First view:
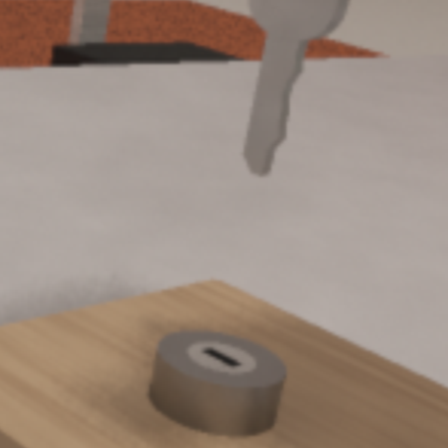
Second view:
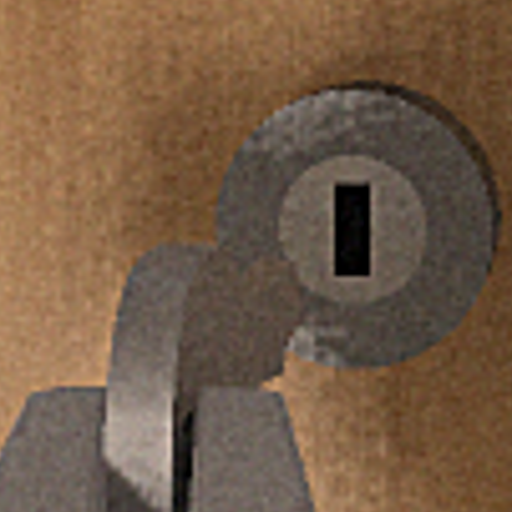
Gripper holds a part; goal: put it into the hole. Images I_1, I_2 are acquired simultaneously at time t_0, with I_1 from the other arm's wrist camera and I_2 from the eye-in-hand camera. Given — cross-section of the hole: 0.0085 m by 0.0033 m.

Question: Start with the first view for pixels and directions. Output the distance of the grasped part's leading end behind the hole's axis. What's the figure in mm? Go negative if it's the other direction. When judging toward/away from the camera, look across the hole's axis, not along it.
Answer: 0
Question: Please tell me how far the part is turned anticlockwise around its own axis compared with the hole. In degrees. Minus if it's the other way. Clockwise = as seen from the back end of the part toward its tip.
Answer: 0
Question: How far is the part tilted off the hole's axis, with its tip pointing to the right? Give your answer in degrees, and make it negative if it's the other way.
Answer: 0
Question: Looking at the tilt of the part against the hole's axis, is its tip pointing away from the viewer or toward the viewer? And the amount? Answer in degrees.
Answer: 0°
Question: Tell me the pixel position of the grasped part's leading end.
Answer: [259, 173]
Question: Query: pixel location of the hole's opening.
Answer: [221, 357]
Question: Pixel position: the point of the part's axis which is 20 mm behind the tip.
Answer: [281, 71]
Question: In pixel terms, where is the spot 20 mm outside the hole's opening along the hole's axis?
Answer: [240, 266]
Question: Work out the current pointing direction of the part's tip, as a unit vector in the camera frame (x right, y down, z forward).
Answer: [-0.11, 0.93, 0.34]
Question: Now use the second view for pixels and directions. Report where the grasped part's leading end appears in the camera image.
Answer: [283, 305]
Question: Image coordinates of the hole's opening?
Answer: [352, 229]
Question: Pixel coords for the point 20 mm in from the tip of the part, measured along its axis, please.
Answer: [233, 362]
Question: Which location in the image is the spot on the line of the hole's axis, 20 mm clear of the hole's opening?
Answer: [321, 264]
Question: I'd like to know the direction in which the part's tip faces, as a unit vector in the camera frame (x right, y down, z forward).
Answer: [0.14, 0.03, 0.99]
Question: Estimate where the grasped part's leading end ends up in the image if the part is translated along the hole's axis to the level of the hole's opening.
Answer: [353, 228]
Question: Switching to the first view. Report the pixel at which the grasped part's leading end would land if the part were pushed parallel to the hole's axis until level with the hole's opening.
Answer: [221, 357]
